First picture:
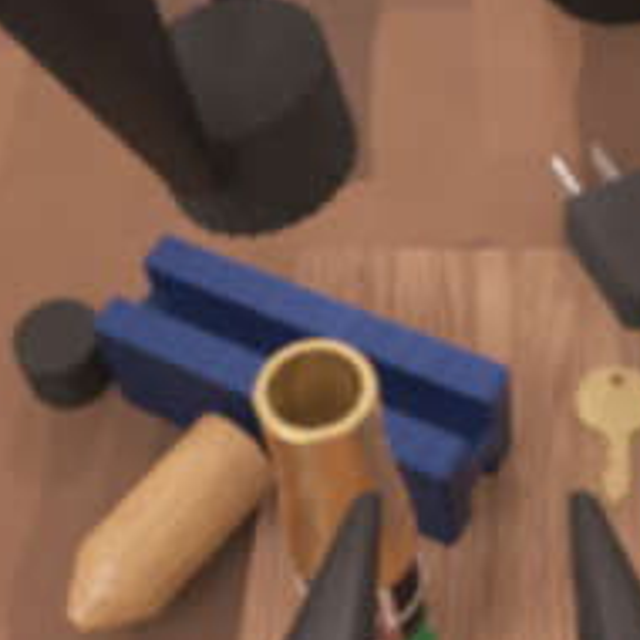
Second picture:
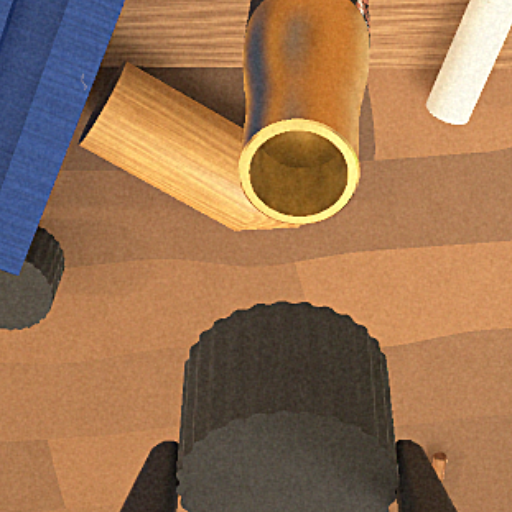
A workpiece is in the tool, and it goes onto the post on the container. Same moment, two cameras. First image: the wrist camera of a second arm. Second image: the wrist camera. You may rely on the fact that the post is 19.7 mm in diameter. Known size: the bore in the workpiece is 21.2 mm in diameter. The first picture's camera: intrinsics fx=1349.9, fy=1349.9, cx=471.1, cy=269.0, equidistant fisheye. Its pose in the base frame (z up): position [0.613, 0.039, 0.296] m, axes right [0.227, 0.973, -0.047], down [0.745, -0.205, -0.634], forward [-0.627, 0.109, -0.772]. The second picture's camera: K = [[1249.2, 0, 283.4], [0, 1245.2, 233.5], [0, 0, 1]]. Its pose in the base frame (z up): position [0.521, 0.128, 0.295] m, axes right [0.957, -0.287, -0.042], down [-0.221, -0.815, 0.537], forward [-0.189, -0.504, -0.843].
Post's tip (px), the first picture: (314, 388)
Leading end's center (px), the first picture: (263, 160)
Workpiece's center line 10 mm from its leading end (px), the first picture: (241, 108)
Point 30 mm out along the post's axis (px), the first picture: (285, 269)
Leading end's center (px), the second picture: (286, 376)
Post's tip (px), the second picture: (298, 174)
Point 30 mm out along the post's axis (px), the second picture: (291, 279)
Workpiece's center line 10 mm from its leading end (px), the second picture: (286, 435)
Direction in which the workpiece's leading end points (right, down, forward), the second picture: [-0.01, -0.63, 0.77]
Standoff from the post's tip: 52.5 mm
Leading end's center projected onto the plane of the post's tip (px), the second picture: (299, 171)
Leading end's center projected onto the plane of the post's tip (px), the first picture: (318, 389)
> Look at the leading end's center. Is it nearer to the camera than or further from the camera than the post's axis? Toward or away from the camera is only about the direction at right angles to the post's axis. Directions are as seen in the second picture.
Nearer
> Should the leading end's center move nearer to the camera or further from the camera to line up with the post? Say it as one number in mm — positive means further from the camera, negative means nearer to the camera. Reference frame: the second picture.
+0.6
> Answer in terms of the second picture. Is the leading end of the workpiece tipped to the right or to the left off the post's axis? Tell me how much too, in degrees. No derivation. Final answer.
3° left
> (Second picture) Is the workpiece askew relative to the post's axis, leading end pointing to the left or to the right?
Left
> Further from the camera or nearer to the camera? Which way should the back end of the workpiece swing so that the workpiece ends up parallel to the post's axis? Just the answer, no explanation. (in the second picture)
Nearer
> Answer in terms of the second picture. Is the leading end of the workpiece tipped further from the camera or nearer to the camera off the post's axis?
Nearer
